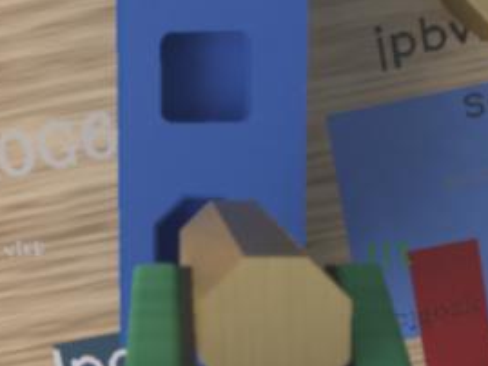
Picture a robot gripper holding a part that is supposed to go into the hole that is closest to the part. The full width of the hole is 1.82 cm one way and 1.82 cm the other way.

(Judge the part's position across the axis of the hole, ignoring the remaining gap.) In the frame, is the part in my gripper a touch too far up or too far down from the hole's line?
up
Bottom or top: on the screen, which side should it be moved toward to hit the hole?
bottom
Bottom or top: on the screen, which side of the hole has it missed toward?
top
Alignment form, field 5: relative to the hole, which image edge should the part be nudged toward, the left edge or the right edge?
Left edge
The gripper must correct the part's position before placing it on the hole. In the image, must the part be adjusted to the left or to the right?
To the left
